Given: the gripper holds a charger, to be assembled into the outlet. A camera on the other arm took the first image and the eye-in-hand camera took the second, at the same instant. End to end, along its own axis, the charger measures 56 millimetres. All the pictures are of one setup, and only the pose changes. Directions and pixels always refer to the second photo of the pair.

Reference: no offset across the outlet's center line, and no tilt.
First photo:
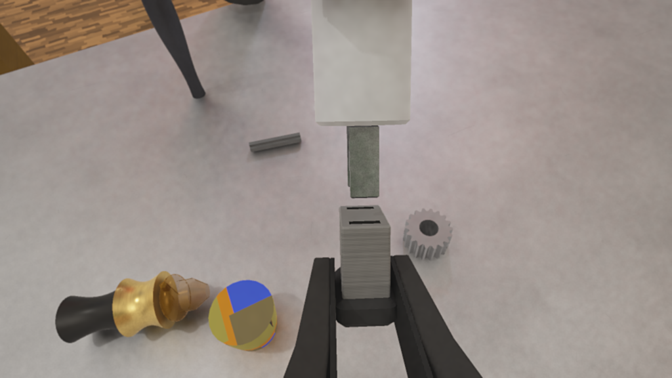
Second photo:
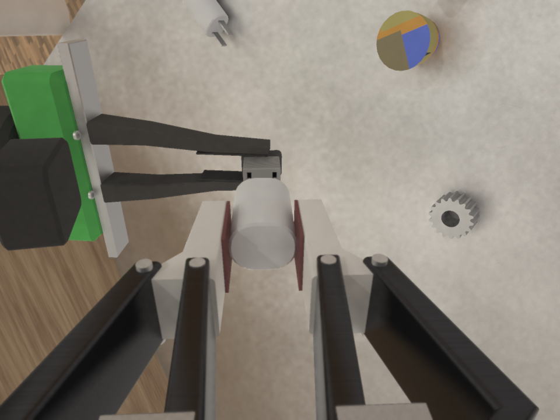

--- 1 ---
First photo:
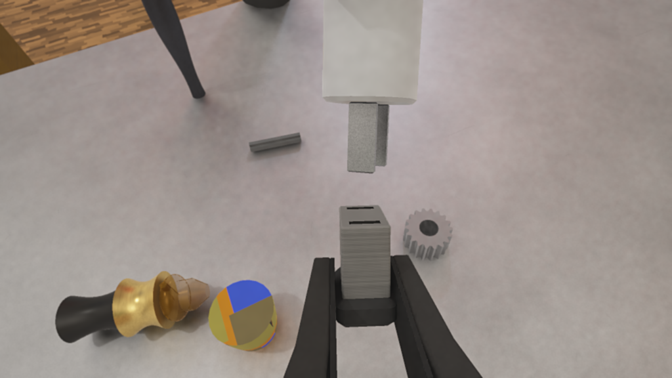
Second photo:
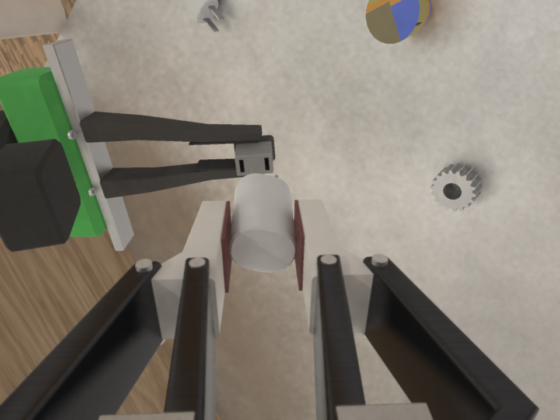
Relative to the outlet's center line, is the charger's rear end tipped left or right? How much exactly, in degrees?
0°
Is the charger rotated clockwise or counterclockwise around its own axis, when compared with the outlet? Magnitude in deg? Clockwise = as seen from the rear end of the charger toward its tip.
Clockwise, 21°
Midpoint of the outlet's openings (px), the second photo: (254, 165)

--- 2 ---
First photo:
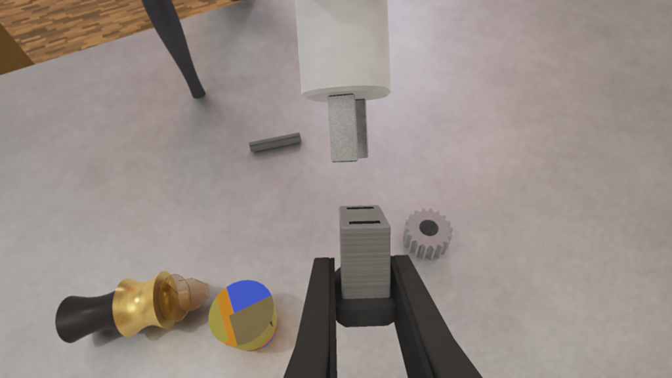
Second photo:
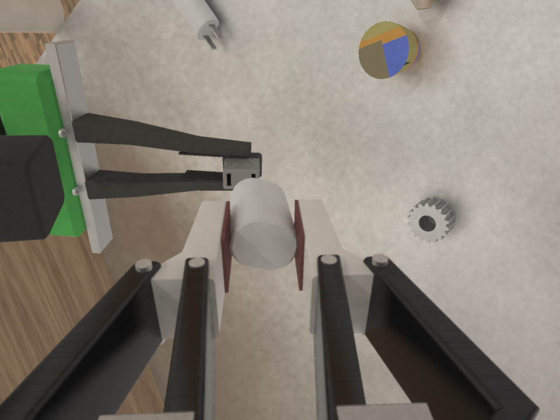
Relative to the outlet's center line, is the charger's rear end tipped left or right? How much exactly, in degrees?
Right, 3°
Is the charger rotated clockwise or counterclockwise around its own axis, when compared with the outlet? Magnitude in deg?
Clockwise, 17°
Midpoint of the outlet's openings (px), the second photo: (241, 179)

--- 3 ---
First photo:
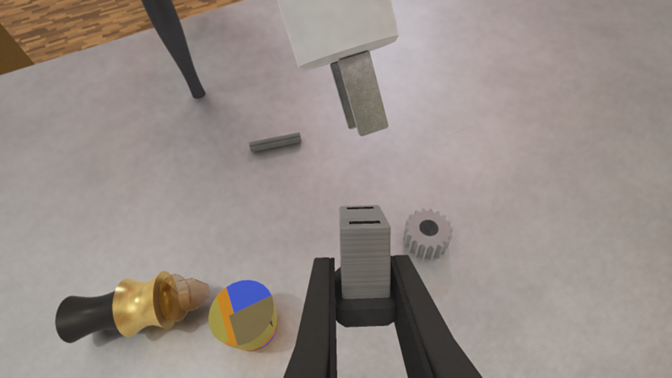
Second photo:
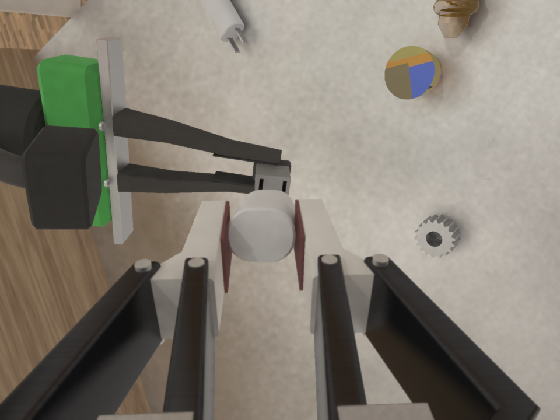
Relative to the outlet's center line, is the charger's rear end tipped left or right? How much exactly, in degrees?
Left, 4°
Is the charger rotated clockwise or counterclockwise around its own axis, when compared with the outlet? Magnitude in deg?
Counterclockwise, 7°
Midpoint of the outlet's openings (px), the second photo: (272, 185)

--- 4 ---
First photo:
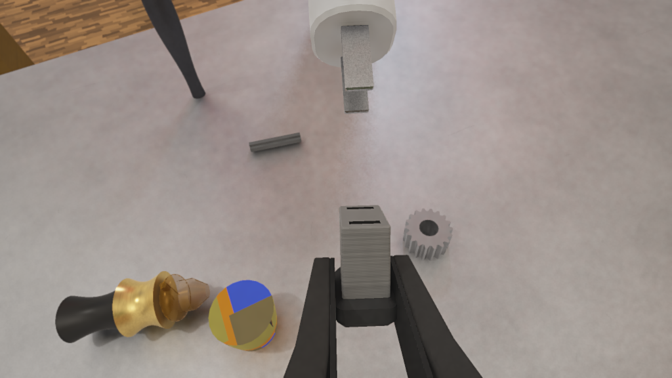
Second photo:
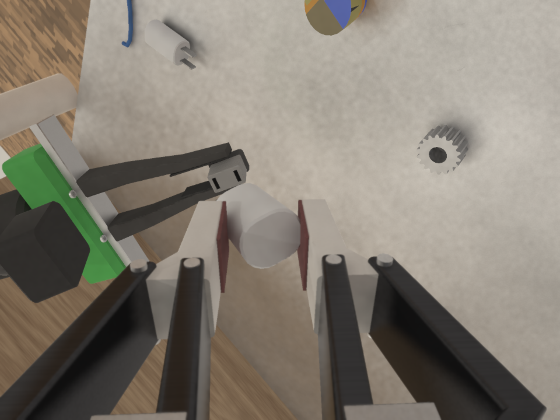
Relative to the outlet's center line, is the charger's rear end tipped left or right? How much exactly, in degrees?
Right, 17°
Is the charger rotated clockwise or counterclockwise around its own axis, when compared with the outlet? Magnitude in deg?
0°
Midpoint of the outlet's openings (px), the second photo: (226, 179)

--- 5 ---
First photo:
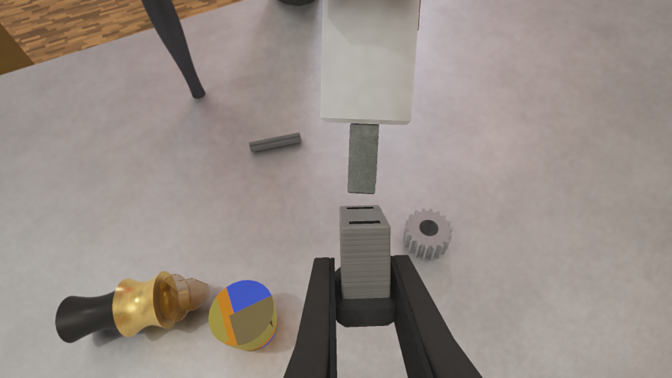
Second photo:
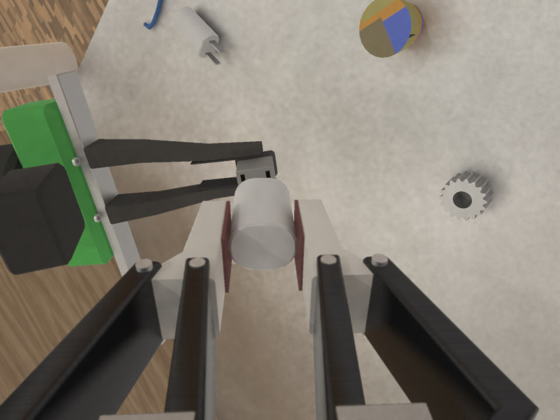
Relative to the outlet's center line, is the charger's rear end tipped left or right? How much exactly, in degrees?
Right, 1°
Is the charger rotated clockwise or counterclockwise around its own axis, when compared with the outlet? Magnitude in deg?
Clockwise, 8°
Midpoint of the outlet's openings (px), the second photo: (255, 179)
